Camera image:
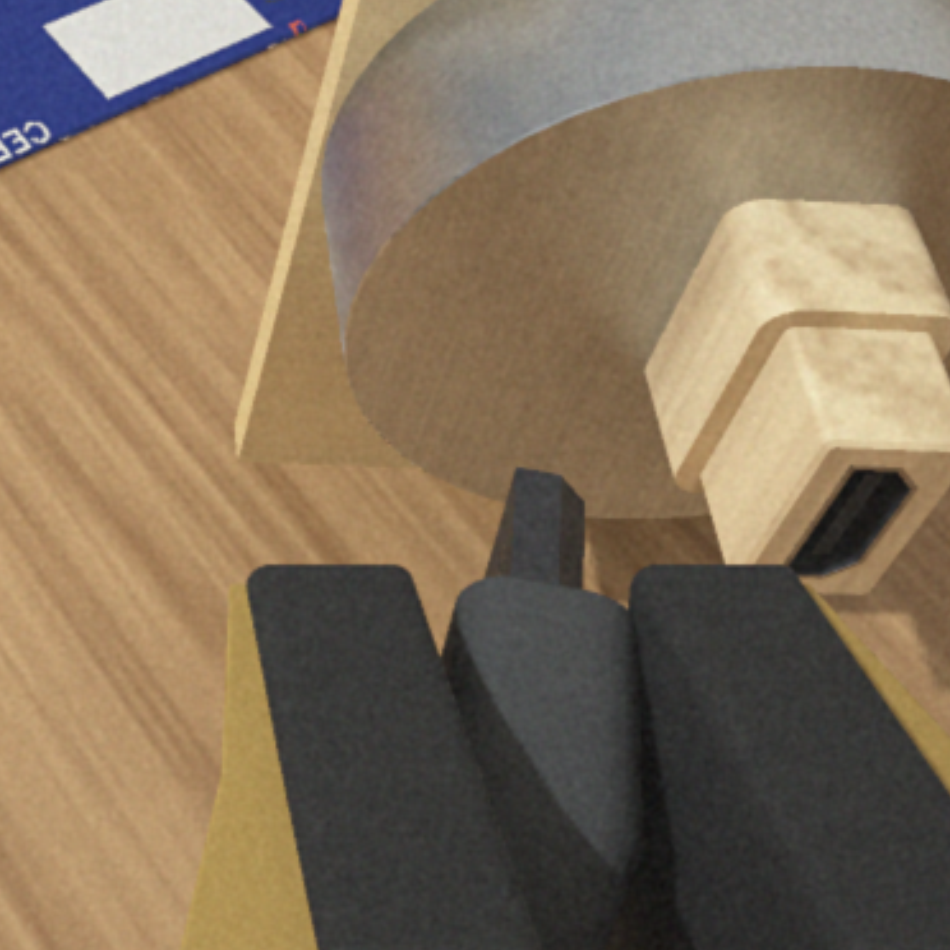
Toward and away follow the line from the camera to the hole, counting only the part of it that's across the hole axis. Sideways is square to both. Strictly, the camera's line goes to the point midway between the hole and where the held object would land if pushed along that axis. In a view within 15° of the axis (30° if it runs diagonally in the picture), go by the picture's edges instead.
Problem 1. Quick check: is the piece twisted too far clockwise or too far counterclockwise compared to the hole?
counterclockwise
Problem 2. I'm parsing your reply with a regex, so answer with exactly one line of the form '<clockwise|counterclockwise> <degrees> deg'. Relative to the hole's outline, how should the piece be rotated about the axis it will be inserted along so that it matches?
clockwise 4 deg
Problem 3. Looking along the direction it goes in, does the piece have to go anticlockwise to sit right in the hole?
No
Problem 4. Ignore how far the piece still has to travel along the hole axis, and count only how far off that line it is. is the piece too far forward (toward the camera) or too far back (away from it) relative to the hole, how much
too far forward, 25.4 mm
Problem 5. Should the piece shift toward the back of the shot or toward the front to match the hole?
Toward the back
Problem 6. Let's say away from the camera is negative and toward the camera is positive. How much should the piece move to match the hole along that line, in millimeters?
-25.4 mm
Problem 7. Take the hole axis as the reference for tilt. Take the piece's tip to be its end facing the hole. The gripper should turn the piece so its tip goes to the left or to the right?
So the tip goes to the left.
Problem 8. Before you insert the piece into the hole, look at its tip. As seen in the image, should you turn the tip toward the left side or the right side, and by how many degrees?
The left side, 10 degrees
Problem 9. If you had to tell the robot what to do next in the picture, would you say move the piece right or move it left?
I'd say move it right.
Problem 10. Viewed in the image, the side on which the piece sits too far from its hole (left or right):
Left
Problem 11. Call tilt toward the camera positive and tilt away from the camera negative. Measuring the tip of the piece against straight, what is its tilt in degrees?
-9°
